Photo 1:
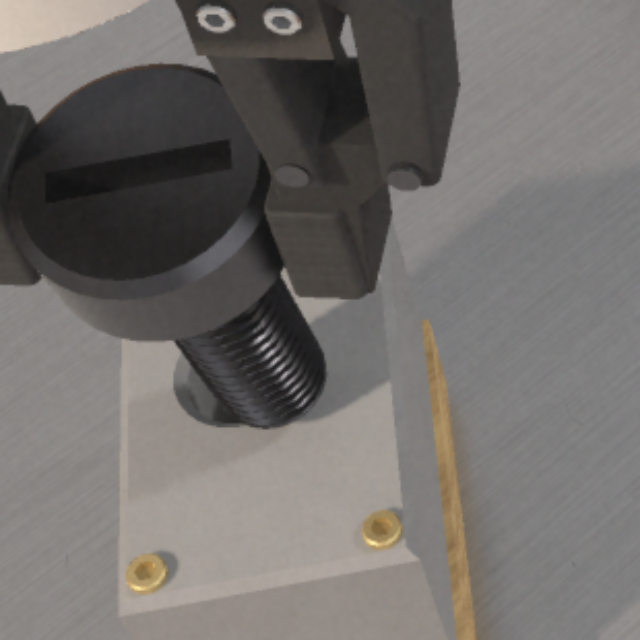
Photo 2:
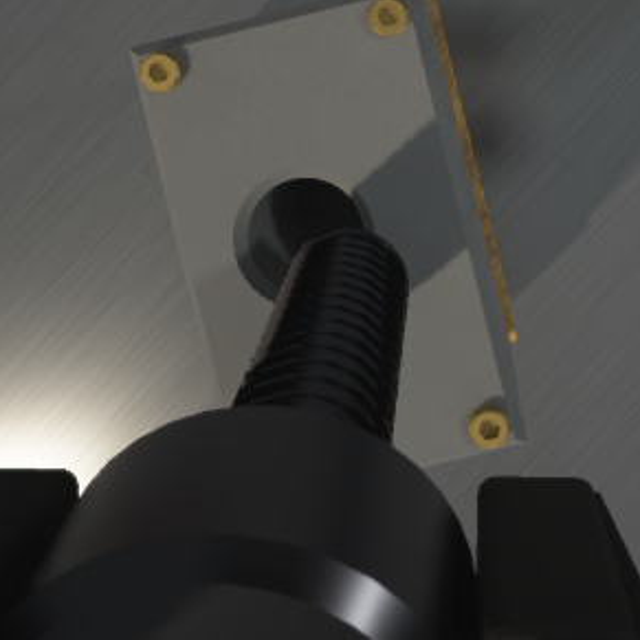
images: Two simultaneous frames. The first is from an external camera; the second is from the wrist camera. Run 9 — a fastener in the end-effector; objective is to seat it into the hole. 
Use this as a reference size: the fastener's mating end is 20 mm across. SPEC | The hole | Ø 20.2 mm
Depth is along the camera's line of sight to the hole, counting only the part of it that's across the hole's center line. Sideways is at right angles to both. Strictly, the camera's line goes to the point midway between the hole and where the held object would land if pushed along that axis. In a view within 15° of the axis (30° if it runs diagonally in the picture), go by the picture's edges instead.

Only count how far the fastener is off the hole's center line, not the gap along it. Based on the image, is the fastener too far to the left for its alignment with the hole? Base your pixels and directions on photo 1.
No

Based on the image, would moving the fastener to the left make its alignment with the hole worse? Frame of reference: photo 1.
No

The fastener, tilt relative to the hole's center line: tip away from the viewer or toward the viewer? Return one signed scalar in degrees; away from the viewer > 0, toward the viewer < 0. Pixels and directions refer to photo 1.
+8.5

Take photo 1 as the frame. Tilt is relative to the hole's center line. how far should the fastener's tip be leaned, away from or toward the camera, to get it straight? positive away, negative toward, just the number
-8.5°

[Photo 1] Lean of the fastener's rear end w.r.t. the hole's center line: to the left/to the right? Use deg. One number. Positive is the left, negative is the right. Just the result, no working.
+4.6

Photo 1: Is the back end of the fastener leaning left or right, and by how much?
Left, 4.6°

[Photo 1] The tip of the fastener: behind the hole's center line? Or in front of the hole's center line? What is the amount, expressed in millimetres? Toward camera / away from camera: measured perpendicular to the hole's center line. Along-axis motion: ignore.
in front, 9 mm

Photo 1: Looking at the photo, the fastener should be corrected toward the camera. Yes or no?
No

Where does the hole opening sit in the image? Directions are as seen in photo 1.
(240,369)

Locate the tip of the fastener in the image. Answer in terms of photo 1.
(273,379)

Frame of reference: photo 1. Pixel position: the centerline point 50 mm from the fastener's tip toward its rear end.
(194,256)

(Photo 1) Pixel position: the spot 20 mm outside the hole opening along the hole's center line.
(213,308)

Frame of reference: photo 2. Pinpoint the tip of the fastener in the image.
(349,282)

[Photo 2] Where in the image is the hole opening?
(303,238)

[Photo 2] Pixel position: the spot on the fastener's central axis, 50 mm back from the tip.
(290,506)

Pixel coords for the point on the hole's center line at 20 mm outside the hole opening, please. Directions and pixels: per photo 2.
(278,272)

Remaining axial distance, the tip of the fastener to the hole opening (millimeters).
6 mm

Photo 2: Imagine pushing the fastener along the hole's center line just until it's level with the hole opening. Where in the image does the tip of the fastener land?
(354,271)

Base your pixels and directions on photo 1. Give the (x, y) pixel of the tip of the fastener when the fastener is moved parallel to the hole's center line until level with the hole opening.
(281,397)

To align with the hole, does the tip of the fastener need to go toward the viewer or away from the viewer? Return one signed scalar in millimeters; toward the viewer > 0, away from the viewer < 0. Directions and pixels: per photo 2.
0
